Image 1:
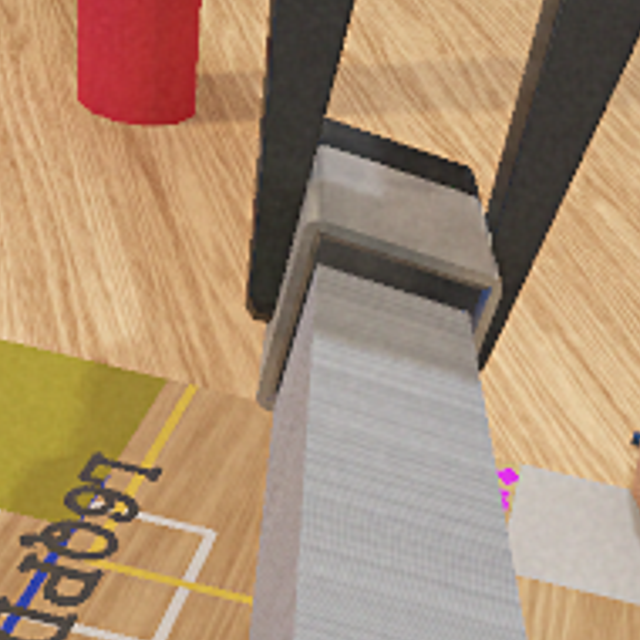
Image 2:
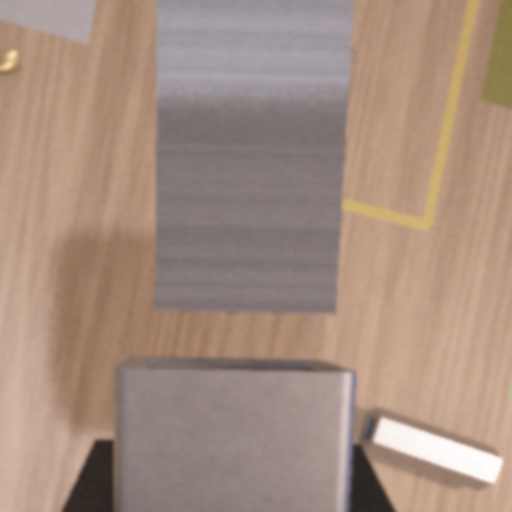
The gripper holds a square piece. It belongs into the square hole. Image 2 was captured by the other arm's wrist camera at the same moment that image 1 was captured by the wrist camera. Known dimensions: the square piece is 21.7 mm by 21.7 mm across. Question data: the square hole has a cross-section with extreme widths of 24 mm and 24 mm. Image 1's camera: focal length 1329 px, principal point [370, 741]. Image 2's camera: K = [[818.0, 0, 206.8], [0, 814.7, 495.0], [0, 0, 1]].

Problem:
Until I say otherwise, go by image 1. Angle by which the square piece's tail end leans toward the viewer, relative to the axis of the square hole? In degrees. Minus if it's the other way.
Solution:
0
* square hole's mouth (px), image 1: [375, 345]
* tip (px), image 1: [369, 361]
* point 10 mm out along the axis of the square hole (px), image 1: [376, 373]
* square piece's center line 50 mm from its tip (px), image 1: [373, 543]
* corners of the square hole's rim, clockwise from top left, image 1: [320, 239], [483, 292], [426, 441], [273, 395]
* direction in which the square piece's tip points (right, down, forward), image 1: [-0.01, -0.63, 0.78]
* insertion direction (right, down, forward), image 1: [-0.01, -0.63, 0.78]
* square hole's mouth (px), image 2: [231, 363]
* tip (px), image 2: [241, 312]
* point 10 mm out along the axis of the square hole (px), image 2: [233, 286]
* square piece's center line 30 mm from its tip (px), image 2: [248, 65]
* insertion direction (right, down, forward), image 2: [-0.02, 0.98, 0.22]
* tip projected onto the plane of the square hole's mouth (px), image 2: [239, 363]
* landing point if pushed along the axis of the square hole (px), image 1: [368, 342]
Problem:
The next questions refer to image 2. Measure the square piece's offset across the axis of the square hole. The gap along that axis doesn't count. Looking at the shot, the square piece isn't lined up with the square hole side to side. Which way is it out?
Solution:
Right
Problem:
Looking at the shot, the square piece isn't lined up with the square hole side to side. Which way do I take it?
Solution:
Left
